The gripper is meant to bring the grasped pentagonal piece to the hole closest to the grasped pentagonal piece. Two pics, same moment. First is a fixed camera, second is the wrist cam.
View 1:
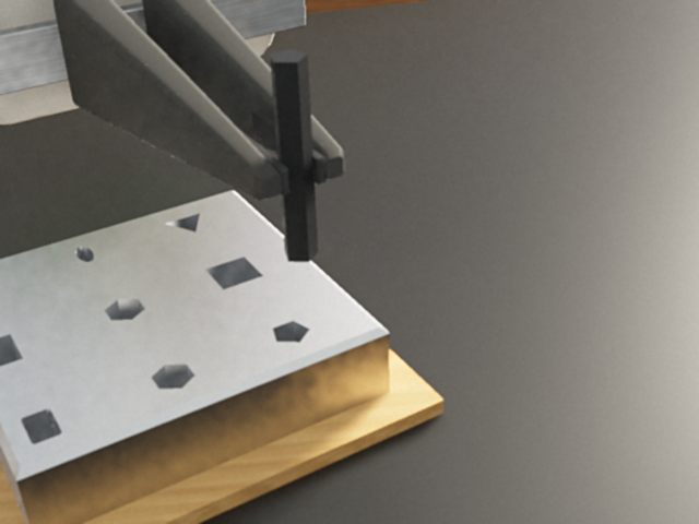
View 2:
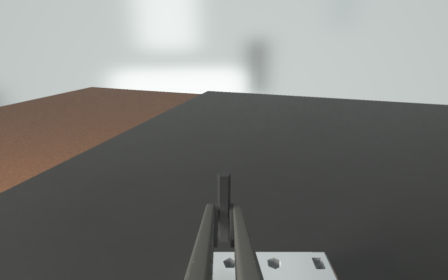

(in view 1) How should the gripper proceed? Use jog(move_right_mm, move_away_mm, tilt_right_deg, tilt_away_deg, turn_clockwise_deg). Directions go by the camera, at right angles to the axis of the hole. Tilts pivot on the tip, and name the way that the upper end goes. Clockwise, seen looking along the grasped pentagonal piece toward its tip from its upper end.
jog(-4.0, -1.5, 0, 0, 0)
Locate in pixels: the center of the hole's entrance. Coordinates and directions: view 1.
[290, 332]
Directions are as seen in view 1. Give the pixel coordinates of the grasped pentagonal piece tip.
[300, 254]
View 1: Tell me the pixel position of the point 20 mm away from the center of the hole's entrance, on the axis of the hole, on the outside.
[285, 267]
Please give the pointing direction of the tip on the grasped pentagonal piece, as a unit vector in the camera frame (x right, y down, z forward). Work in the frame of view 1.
[0.03, 0.84, 0.54]
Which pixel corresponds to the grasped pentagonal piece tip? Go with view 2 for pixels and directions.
[224, 238]
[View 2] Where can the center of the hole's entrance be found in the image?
[229, 263]
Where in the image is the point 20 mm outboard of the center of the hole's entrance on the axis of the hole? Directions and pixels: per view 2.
[230, 241]
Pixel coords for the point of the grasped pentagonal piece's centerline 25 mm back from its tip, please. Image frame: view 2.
[223, 208]
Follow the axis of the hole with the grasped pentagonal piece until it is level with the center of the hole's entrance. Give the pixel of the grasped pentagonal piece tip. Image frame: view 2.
[224, 262]
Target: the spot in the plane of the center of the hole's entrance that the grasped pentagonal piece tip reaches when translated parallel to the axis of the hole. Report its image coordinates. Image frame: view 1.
[305, 327]
